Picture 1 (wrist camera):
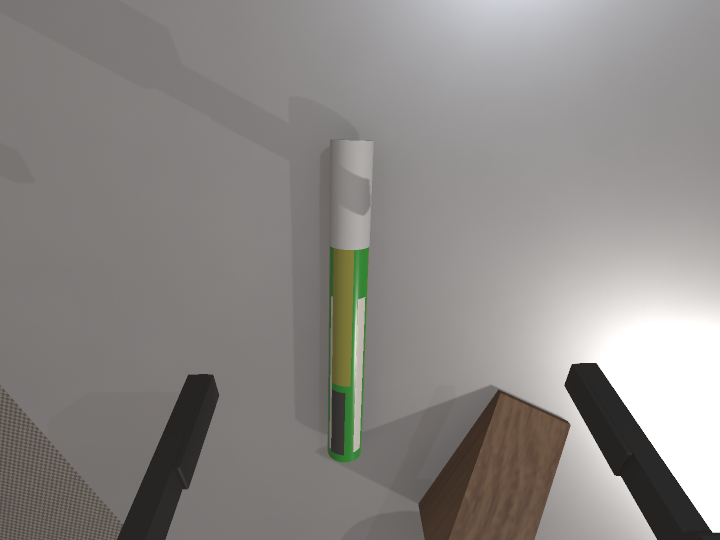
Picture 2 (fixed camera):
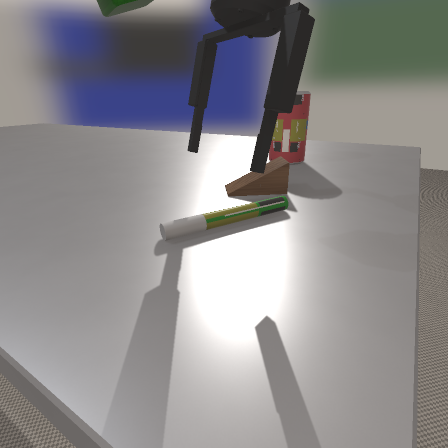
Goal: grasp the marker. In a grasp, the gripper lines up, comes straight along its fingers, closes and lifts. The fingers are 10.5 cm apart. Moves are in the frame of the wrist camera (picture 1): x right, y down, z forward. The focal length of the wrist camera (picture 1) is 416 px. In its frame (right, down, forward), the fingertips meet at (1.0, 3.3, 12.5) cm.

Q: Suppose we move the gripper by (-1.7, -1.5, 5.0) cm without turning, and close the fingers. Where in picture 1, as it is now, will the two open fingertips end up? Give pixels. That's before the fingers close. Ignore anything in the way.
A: (217, 315) and (467, 308)

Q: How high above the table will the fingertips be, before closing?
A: 0.9 cm

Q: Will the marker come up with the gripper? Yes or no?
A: Yes
